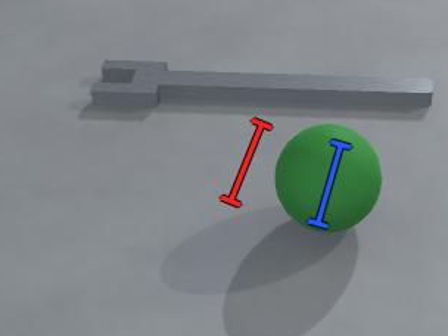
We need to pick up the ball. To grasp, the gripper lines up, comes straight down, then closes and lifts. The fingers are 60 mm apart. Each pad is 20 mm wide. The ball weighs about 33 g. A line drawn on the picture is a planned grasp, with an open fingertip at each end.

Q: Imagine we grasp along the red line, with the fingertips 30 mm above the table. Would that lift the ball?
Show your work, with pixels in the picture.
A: Open fingertips: (230, 201) and (261, 124)
Way in: clear.
Between the pads: nothing. They close 3 mm to the side of it.
Answer: No.
